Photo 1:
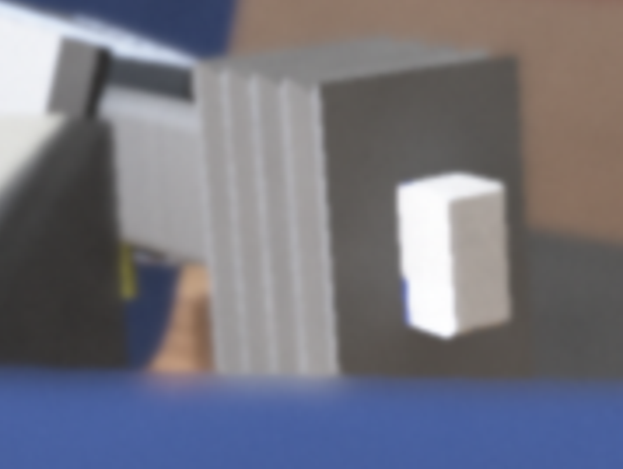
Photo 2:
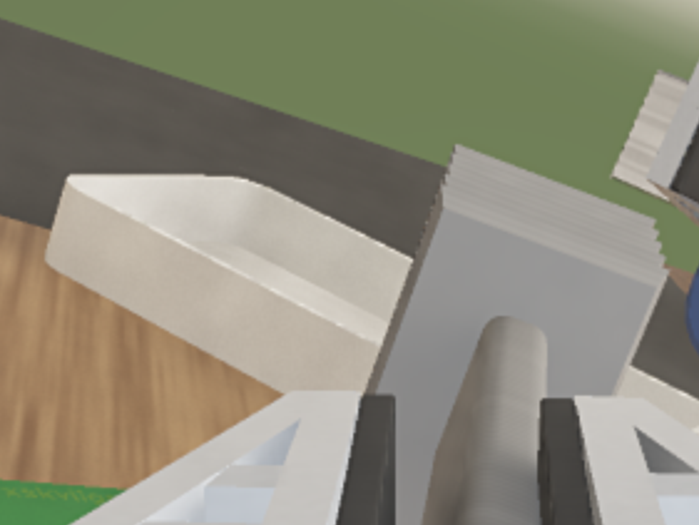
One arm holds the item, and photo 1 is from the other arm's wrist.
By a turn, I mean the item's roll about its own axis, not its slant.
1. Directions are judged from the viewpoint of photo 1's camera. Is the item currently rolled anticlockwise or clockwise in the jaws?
Anticlockwise
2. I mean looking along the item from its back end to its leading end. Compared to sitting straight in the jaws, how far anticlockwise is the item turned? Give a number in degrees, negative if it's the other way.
-19
